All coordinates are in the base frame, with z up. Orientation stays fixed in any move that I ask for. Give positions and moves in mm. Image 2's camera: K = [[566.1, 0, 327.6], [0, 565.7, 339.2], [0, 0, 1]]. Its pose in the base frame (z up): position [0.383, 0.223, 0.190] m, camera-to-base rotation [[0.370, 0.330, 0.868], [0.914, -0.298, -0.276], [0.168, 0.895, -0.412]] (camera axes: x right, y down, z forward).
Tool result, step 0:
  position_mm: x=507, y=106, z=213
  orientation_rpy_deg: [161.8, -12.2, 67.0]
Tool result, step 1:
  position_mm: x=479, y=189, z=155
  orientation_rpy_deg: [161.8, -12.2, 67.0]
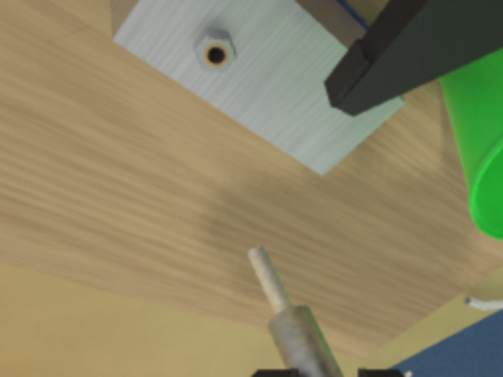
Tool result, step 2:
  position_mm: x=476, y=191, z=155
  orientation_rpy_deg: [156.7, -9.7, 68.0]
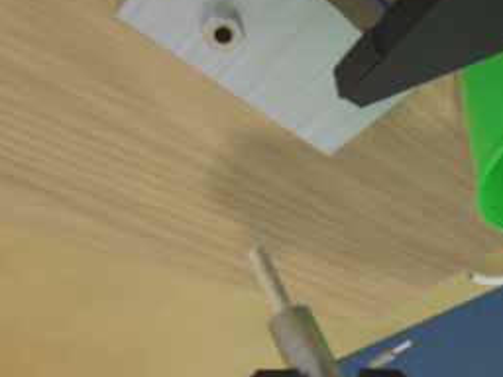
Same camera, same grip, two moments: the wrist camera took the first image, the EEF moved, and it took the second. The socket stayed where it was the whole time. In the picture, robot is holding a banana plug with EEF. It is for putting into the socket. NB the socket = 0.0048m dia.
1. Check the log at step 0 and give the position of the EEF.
x=507, y=106, z=213
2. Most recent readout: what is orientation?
[156.7, -9.7, 68.0]
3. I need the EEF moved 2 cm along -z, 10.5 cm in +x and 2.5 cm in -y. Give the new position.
x=581, y=166, z=135
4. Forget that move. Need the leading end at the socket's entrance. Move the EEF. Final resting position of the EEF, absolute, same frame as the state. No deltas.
x=472, y=192, z=93
